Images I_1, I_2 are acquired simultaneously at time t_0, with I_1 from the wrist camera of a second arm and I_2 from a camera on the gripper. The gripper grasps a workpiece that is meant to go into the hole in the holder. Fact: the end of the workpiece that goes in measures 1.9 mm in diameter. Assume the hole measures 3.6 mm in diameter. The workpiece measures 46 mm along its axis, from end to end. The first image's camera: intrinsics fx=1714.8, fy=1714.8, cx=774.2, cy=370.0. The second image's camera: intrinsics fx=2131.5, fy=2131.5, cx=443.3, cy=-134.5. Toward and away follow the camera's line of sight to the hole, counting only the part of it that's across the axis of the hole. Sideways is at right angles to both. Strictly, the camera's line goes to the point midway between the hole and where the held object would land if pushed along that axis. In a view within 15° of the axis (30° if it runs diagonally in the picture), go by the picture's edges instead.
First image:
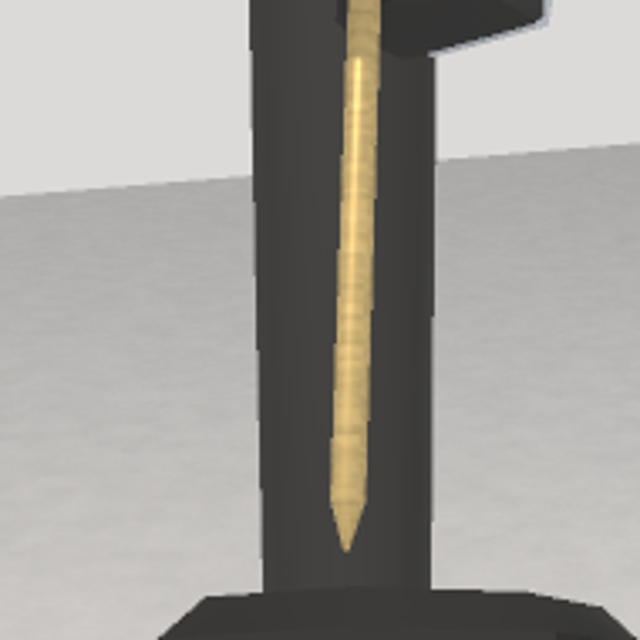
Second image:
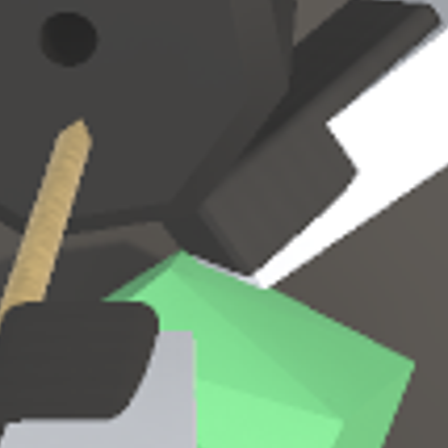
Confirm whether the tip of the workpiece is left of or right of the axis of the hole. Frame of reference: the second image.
Right
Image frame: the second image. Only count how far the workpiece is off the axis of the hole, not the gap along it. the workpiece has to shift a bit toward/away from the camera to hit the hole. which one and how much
toward, 3.4 mm
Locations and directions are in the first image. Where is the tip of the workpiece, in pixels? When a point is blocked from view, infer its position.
(346, 550)
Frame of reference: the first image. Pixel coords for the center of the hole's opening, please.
(410, 608)
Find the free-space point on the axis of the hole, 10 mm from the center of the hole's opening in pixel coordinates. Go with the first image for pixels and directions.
(416, 431)
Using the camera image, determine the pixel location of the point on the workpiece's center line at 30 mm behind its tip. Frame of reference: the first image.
(362, 61)
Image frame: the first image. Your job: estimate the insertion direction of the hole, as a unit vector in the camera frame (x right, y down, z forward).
[0.02, 0.97, -0.24]
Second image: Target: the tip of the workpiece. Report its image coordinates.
(80, 121)
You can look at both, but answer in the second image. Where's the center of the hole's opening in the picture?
(68, 39)
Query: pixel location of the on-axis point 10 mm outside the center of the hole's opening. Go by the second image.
(44, 104)
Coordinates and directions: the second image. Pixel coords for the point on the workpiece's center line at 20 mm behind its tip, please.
(27, 285)
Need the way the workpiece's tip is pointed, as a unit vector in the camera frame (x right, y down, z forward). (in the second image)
[-0.02, -0.31, 0.95]
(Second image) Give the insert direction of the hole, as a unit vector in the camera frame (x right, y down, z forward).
[-0.03, -0.29, 0.96]
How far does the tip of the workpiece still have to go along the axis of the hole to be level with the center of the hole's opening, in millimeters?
3.4 mm
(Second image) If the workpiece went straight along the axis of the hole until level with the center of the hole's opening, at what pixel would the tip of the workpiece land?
(87, 98)
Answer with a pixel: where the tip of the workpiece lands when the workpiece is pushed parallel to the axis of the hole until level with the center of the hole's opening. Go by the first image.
(343, 612)
